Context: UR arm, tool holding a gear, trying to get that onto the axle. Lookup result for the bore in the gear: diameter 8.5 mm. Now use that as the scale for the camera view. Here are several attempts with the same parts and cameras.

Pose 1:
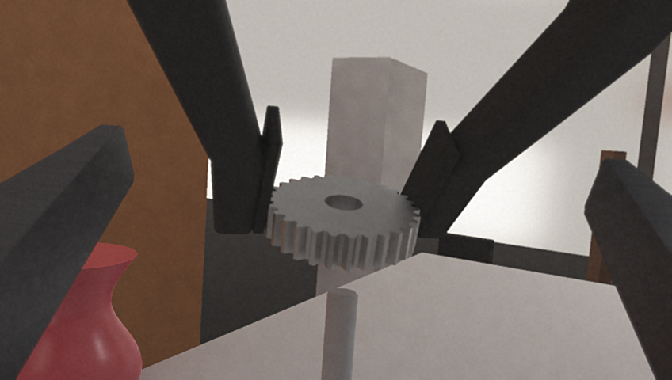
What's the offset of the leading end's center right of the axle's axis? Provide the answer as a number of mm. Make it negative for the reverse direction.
-1.6
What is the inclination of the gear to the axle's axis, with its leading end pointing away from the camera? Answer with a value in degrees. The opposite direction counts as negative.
16
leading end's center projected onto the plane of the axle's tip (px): [335, 288]

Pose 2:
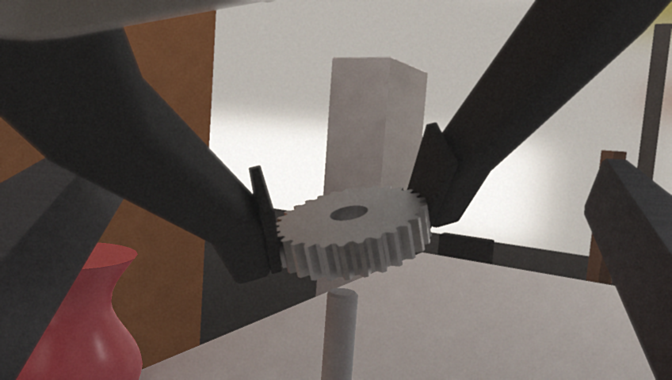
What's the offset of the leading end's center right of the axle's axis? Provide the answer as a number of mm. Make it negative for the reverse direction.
1.8
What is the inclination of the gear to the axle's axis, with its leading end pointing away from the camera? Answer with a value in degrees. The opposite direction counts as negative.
14
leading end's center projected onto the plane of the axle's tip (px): [350, 291]

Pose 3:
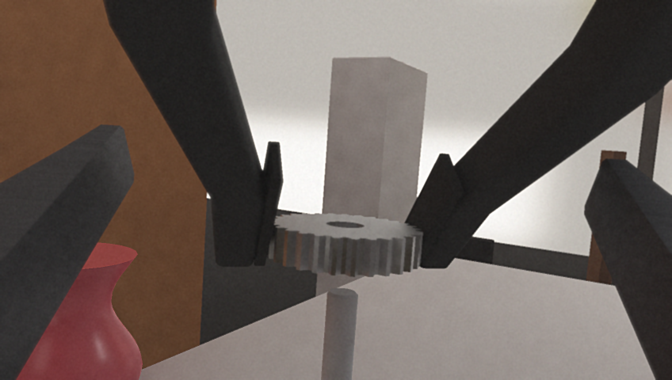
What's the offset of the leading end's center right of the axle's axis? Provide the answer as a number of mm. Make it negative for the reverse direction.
-0.6
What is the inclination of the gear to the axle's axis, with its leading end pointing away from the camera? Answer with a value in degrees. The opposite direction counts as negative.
0
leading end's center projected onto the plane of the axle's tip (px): [340, 291]
